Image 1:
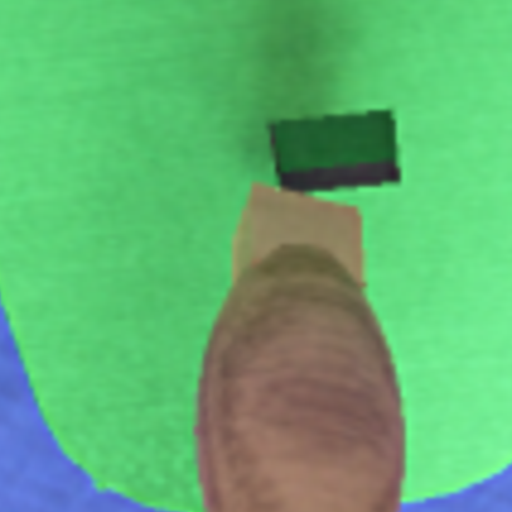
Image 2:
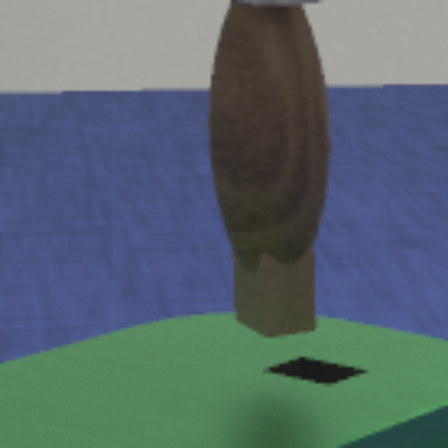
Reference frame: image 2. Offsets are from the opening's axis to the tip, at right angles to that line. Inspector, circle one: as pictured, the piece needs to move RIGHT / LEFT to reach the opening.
Right
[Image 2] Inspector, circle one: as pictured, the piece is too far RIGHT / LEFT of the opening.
Left
